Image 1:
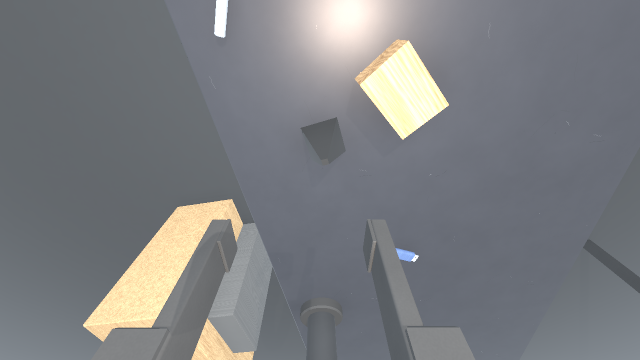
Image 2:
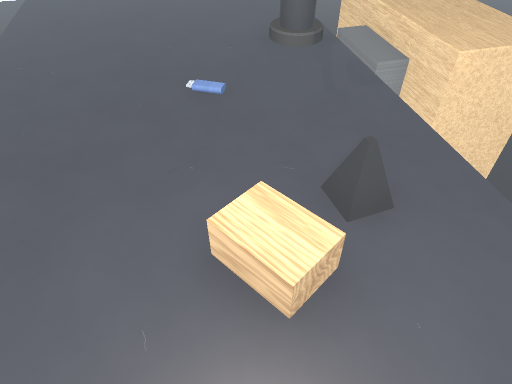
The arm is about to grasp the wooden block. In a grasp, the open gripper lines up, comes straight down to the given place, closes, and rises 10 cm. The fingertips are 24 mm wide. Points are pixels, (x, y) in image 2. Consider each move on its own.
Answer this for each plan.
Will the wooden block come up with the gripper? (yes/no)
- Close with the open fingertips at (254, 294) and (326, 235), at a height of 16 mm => yes
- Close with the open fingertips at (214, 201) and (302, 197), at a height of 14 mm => no
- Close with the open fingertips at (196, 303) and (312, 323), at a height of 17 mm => no
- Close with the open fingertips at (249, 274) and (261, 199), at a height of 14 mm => no
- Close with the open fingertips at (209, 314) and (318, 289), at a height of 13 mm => no
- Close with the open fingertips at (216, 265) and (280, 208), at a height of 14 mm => yes
